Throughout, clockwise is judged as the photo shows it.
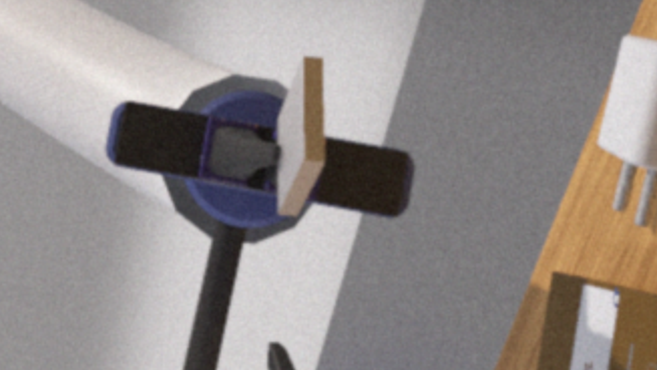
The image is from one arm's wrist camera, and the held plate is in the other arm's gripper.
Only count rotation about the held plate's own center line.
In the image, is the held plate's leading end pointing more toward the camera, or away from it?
toward

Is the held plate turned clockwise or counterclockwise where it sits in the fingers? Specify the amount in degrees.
counterclockwise, 7 degrees
